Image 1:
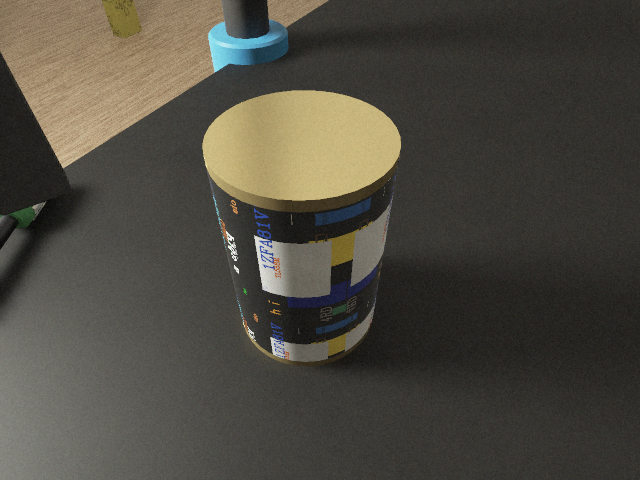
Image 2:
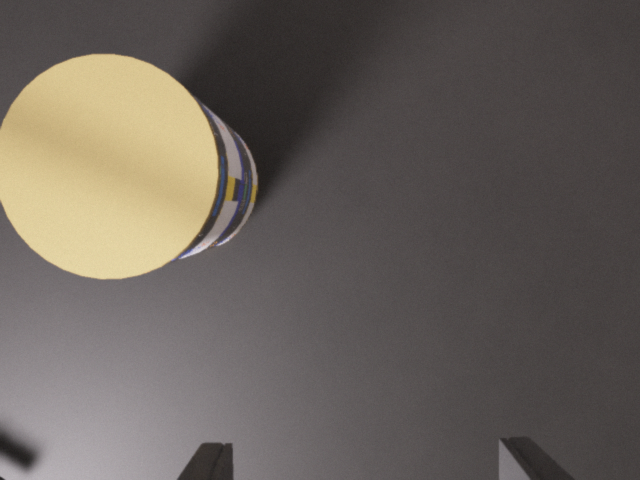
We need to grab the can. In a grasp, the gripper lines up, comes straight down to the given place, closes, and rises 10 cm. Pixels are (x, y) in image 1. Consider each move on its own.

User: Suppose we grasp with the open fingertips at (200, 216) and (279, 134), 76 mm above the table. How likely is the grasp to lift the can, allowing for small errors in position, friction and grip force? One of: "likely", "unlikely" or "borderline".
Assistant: unlikely

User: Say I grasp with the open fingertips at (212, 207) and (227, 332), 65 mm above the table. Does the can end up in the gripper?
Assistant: No.
